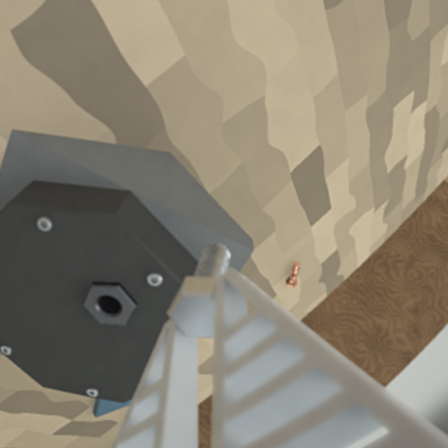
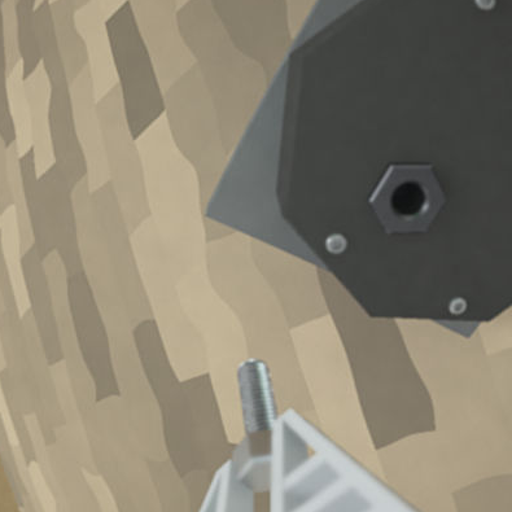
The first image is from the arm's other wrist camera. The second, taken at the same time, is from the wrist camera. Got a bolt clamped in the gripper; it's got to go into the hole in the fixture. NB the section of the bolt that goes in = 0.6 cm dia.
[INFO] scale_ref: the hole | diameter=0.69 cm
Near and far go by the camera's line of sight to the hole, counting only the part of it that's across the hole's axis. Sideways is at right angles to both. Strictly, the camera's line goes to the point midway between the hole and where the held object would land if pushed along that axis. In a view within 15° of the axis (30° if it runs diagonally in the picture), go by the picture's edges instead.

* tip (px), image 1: (216, 255)
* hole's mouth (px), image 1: (108, 306)
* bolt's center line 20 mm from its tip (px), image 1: (201, 305)
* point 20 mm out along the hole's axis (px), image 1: (88, 354)
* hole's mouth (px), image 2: (410, 200)
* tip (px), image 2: (252, 369)
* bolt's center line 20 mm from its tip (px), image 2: (267, 456)
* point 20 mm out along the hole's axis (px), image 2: (450, 241)
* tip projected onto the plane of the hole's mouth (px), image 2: (250, 326)
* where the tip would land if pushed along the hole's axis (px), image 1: (219, 224)
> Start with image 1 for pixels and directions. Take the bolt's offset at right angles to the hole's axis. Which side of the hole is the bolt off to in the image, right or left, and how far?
Right, 21.4 mm
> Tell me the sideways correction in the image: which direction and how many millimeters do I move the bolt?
Left, 21.4 mm
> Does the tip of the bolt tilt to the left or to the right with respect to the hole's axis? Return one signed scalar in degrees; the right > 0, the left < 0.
+6
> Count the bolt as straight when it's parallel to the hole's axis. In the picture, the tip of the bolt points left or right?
right
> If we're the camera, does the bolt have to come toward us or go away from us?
away from us
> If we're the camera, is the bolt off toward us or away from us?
toward us
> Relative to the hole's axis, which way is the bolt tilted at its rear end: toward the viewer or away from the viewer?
toward
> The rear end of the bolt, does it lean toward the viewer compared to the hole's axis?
yes
